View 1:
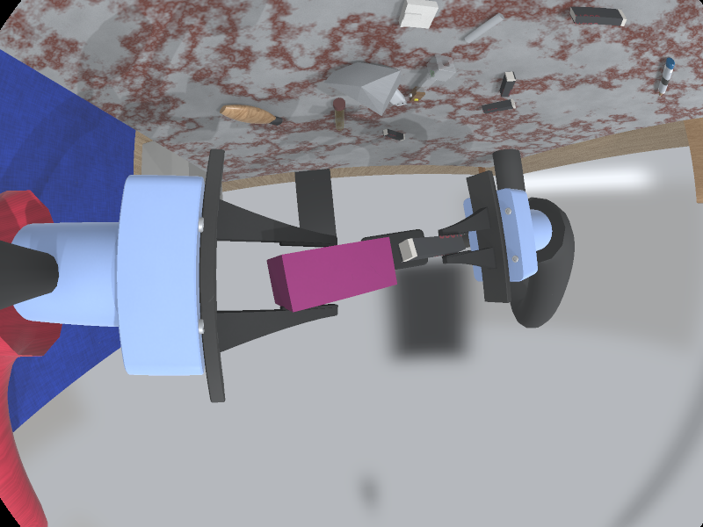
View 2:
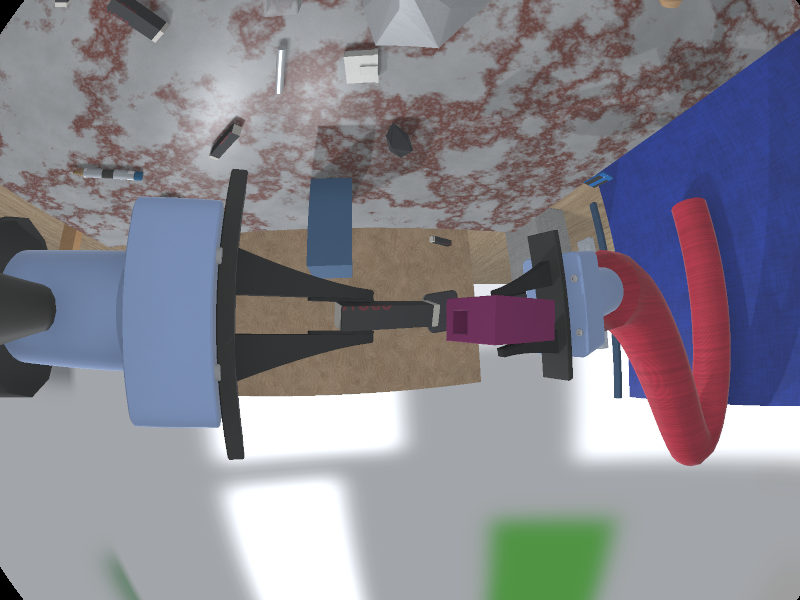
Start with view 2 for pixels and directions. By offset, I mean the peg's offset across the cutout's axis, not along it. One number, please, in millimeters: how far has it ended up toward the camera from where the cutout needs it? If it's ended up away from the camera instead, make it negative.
+1.2 mm
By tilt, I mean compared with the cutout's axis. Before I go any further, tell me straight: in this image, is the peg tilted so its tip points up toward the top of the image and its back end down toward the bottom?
Yes
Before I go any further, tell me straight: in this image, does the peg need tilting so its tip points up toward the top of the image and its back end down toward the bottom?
No
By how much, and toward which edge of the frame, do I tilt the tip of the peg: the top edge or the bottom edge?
3.0° toward the bottom edge
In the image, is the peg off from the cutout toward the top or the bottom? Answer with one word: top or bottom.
top
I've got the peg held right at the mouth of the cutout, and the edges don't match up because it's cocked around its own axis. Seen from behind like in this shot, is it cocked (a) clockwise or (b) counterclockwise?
a
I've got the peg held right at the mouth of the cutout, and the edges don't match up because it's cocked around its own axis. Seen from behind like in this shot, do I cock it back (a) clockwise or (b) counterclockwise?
b
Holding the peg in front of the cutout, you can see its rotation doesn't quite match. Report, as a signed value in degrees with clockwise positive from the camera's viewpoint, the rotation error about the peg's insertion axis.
+13.3 degrees
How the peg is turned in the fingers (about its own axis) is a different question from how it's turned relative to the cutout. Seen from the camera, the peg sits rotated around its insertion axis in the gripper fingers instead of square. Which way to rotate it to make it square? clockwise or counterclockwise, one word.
counterclockwise
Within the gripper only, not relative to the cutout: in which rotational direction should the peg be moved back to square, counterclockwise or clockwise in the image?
Counterclockwise
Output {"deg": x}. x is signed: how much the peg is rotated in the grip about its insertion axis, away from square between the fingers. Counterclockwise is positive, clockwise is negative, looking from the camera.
{"deg": -13.3}
